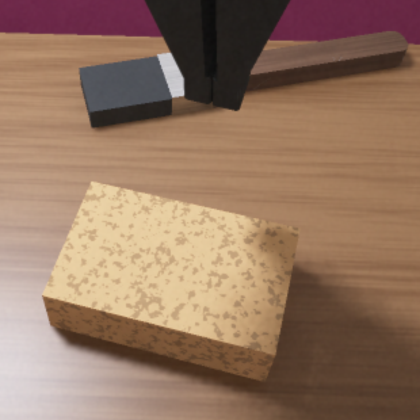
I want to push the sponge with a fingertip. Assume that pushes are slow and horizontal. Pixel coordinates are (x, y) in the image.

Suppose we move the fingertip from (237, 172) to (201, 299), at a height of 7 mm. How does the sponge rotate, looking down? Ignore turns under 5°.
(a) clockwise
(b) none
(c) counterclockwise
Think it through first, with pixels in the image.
In the image, it goes mostly down.
The center of mass is at (174, 277). Projected to the push's height, it's at (174, 285).
The push's line passes right of the center of mass.
Pushing down, right of the center of mass, turns it clockwise.
Answer: a
